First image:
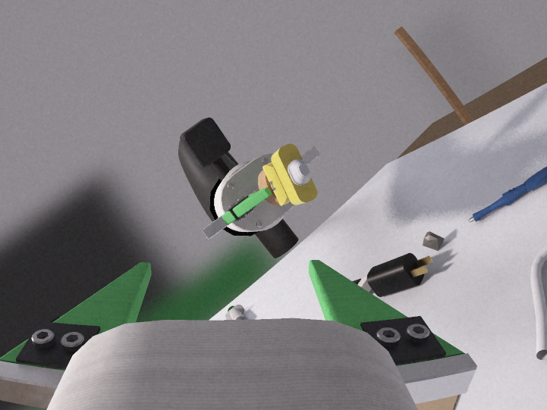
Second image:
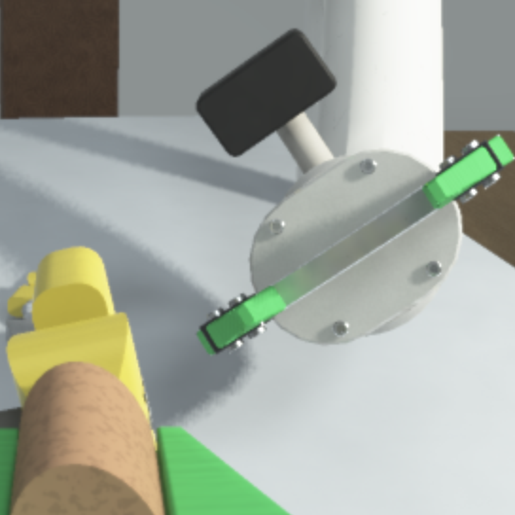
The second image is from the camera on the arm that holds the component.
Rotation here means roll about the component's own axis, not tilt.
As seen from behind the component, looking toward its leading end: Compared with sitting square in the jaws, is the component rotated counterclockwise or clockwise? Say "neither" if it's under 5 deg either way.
Counterclockwise
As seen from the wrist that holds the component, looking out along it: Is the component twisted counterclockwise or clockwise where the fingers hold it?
Counterclockwise
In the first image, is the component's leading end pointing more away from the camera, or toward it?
Toward
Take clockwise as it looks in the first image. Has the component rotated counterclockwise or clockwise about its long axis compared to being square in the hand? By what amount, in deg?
11.9 deg clockwise
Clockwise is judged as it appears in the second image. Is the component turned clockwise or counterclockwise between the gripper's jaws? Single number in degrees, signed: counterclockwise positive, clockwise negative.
11.9
